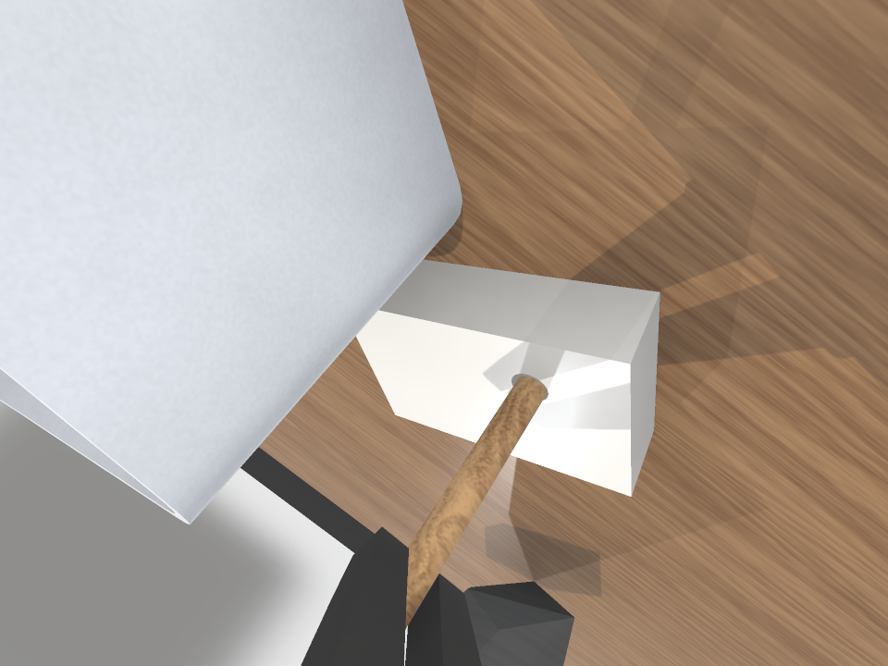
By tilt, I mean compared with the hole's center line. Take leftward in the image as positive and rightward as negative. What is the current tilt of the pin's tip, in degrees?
-3°

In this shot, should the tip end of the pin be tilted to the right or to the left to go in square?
It should be tilted to the left.

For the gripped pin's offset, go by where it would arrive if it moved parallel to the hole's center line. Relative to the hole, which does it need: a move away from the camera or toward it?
away

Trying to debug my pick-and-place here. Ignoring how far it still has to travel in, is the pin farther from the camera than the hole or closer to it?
Closer

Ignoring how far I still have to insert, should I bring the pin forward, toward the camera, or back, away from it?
I should bring it back.
